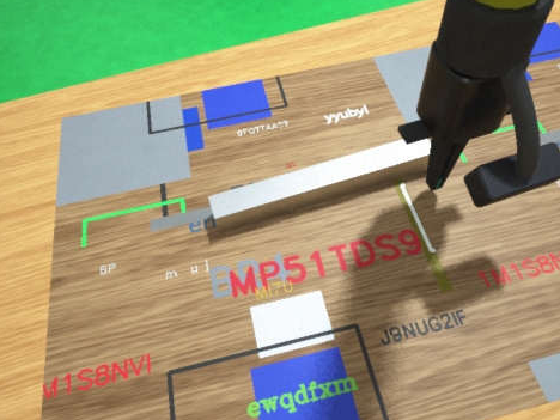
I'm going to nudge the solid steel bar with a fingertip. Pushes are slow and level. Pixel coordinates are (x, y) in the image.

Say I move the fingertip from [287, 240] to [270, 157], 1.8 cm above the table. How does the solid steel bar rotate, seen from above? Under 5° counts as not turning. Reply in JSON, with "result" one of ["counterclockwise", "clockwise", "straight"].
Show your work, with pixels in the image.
In the image, it goes mostly up.
The center of mass is at [324, 182].
The push's line passes left of the center of mass.
Pushing up, left of the center of mass, turns it clockwise.
Answer: {"result": "clockwise"}
